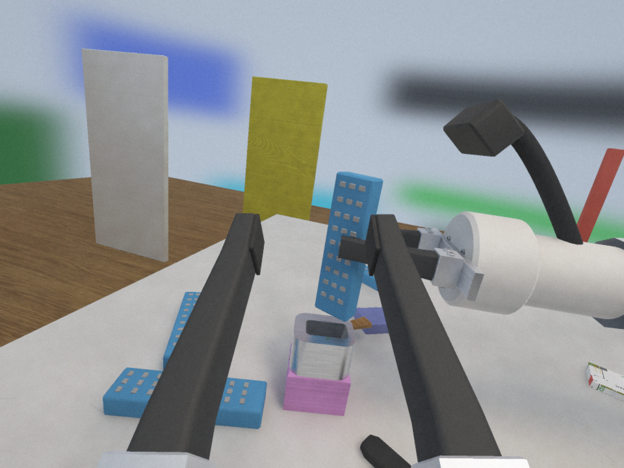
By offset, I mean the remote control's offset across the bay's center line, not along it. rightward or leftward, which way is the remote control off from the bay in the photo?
rightward
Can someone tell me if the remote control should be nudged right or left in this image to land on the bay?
It should be nudged left.
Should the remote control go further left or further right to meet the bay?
left
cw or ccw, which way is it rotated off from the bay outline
cw
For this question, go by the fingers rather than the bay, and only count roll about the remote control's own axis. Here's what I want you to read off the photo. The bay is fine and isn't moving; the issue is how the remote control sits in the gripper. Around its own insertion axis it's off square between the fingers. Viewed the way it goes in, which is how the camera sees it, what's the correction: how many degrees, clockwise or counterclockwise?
29 degrees counterclockwise
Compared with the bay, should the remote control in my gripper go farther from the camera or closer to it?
It should go closer to the camera.
